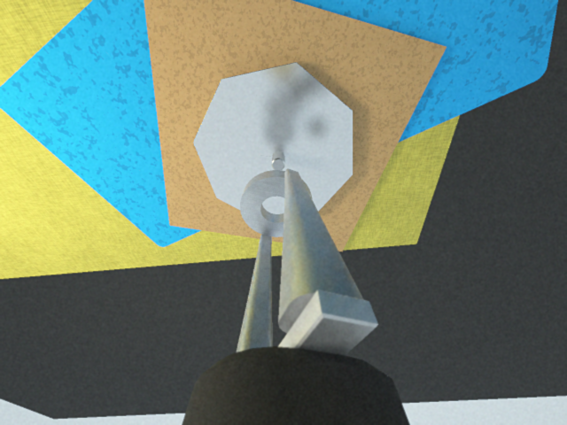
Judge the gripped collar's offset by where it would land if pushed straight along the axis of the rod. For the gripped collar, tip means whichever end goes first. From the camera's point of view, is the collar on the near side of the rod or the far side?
The near side.
